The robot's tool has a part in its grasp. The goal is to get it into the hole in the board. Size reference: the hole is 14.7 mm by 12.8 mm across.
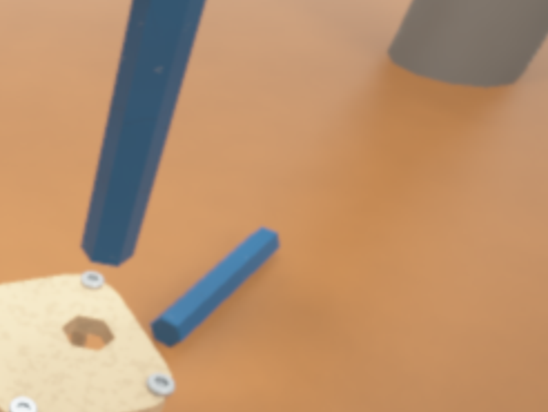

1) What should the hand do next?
It's lined up and straight, so guide it straight in.

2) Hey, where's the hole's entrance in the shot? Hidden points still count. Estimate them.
(88, 332)

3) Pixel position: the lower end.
(106, 253)

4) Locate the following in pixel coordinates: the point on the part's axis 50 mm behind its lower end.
(159, 36)

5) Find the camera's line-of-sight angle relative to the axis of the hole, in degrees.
47.8°

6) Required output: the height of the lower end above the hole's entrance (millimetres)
26.9 mm

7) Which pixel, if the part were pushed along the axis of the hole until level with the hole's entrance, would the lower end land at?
(86, 333)

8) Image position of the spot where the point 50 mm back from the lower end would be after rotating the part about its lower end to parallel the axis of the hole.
(158, 37)
